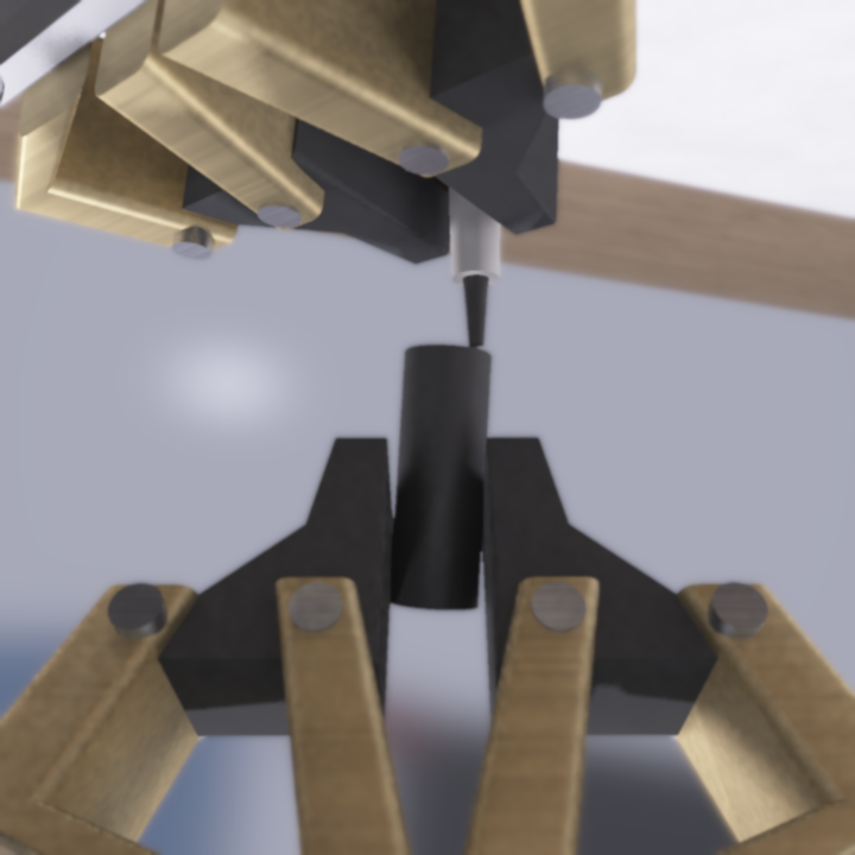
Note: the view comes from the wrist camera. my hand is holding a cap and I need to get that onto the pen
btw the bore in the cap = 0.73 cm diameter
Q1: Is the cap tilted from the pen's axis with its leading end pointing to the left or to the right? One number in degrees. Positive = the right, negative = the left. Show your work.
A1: Leading end at [448, 351]
20 mm back along its center line: [438, 529]
If it were straight, that would be at [448, 529]
The difference has a component of 11.3 px to the left
At about 9.1 px/mm, that's 11.3 / 9.1 = 1.2 mm
Its tail end leans asin(1.2 / 20) = 3° that way, so its leading end points to the right
Answer: 3
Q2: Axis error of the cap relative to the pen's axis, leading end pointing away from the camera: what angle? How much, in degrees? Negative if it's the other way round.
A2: -5
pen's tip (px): [476, 345]
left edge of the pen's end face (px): [468, 345]
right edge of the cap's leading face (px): [492, 353]
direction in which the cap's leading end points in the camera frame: [0.06, -1.00, 0.08]
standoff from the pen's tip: 0.7 mm
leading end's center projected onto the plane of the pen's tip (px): [448, 345]
